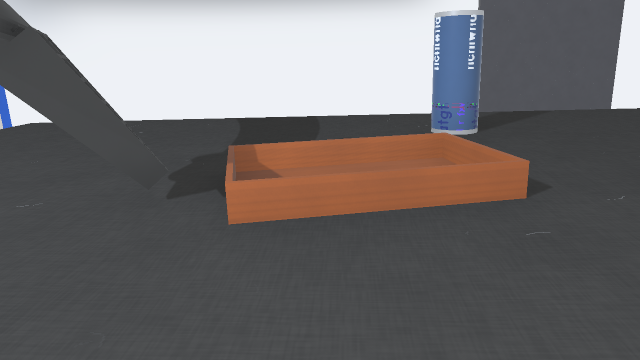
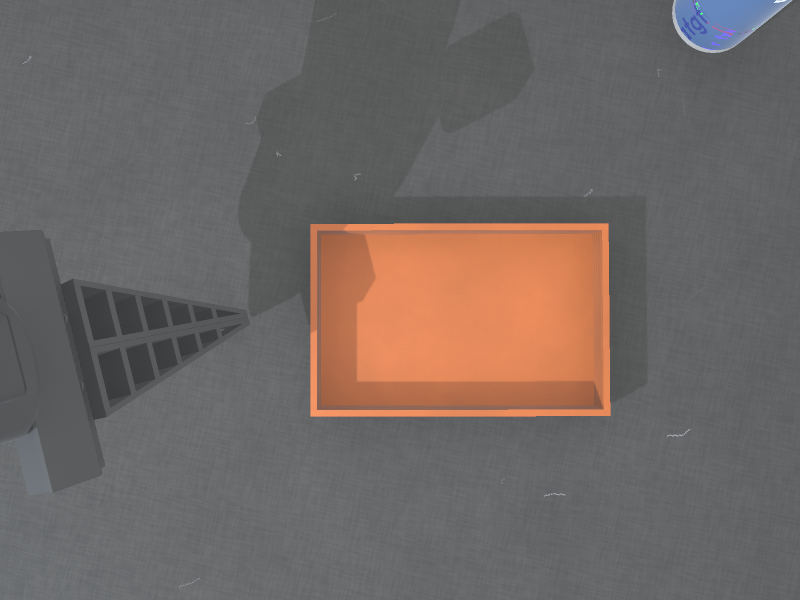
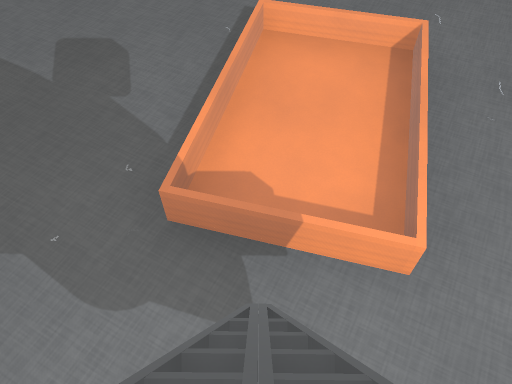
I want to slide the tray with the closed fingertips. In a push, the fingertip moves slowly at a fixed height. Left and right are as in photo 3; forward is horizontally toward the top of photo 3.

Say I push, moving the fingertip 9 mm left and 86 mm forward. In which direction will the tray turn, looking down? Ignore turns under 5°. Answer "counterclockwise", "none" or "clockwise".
clockwise
